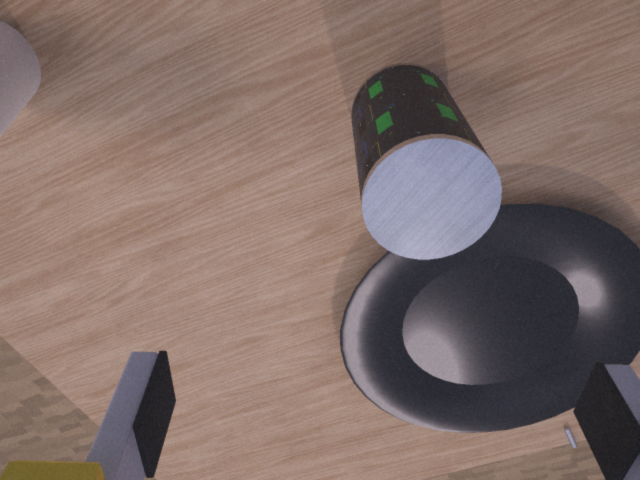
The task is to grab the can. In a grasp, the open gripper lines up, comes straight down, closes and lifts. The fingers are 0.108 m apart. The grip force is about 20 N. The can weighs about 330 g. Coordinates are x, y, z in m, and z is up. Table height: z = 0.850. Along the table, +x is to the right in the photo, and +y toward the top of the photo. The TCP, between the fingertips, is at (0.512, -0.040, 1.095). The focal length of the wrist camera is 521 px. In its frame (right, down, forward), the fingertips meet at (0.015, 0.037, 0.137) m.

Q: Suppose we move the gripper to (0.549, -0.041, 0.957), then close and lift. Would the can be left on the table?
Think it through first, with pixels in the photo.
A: Open fingertips: (318, 156) and (541, 163)
Their height above the table: 0.107 m
Way in: clear.
The fingers overlap it by 0.015 m from their tips.
Width at the pads: 0.064 m
Once gripped, the pads press on it about 10° from head-on.
Weight: about 330 g
Center of mass: (413, 150), 0.015 m horizontally from the middle of where it's gripped
The pads can hold that.
Answer: No.

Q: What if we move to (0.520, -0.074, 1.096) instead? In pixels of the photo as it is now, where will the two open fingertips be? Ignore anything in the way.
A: (215, 456) and (578, 465)

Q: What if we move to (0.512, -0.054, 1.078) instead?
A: (193, 362) and (546, 371)

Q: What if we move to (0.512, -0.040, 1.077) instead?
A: (187, 326) and (556, 336)
